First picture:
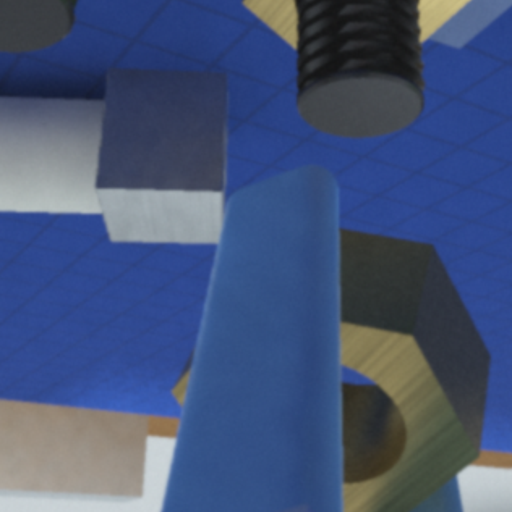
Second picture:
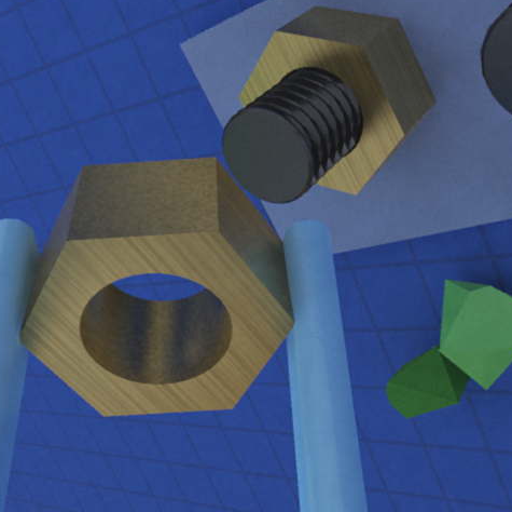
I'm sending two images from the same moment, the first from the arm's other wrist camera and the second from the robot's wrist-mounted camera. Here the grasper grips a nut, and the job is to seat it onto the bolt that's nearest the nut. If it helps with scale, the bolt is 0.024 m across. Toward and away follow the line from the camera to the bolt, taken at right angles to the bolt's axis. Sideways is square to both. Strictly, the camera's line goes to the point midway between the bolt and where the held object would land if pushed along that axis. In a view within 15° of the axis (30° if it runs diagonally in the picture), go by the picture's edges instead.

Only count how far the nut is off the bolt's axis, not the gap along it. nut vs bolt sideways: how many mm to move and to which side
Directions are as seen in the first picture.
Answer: 3 mm, right
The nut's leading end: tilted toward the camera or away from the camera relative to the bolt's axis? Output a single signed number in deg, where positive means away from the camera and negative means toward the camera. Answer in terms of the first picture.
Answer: 33
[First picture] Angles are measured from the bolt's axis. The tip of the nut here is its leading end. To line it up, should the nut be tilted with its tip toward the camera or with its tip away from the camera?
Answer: Tilt it 33° with its tip toward the camera.
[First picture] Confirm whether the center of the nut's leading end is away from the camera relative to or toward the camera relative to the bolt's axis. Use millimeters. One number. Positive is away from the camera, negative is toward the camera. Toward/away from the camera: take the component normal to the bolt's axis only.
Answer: -2
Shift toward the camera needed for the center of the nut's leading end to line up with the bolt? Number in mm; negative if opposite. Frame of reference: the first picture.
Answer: -2
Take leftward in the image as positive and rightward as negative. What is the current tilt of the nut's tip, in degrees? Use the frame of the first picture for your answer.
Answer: -13°
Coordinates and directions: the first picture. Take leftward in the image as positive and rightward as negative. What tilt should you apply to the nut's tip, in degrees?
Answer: 13°
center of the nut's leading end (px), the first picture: (351, 327)
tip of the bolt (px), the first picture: (361, 109)
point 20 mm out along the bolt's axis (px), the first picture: (364, 211)
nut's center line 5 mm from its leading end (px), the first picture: (344, 349)
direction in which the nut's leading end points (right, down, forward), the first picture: [0.22, -0.50, 0.84]
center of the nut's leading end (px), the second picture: (161, 250)
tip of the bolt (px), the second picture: (264, 158)
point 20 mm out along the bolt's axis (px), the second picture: (213, 201)
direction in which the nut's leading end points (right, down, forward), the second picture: [-0.02, -0.56, 0.83]
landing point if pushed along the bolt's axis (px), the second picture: (275, 154)
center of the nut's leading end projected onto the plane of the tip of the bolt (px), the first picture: (345, 105)
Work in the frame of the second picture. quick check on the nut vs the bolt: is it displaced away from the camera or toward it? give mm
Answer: toward the camera, 3 mm
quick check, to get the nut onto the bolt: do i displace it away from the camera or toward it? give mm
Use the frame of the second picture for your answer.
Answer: away from the camera, 3 mm
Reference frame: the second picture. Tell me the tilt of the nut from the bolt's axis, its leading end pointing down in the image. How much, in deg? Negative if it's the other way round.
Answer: -27
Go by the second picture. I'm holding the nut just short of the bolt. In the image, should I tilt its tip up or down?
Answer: Down
